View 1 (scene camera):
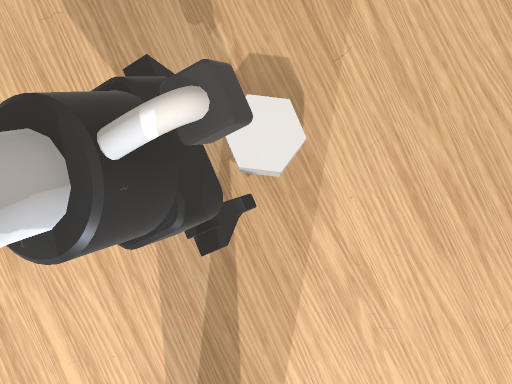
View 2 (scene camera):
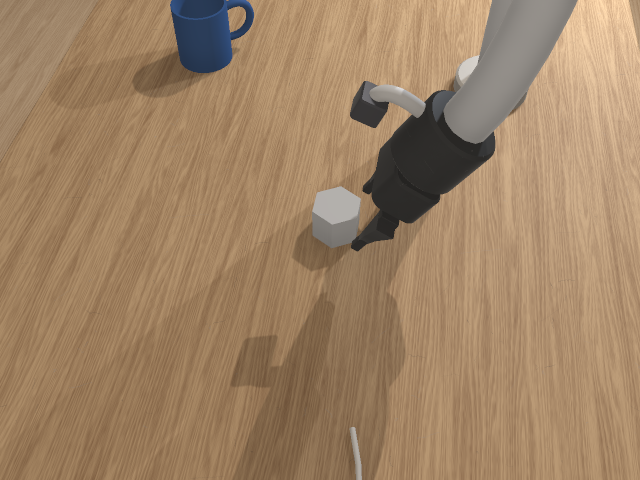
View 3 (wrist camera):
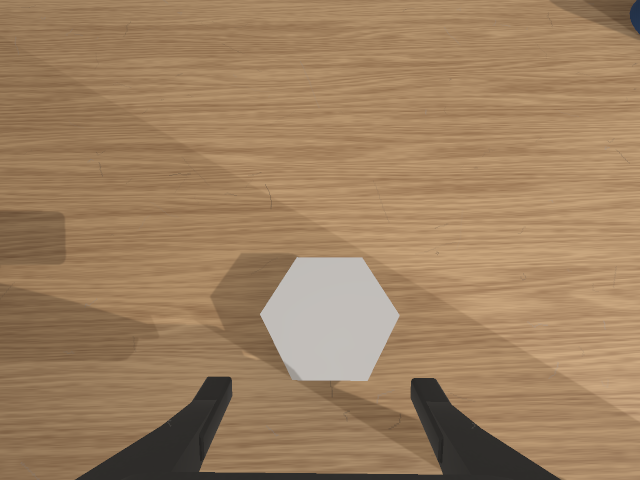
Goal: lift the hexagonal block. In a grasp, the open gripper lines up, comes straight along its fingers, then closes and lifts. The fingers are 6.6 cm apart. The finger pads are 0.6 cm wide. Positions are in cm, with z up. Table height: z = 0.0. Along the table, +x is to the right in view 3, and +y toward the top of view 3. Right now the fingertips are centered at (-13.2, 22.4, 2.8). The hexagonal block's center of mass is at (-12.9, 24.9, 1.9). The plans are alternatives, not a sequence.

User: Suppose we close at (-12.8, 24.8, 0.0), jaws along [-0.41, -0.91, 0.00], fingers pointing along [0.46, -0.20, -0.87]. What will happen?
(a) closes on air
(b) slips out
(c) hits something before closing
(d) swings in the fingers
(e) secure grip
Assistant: c

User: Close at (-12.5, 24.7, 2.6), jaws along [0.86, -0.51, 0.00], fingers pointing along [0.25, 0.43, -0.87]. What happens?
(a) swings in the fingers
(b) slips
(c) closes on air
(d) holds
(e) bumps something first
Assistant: d

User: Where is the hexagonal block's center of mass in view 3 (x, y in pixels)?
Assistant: (328, 322)
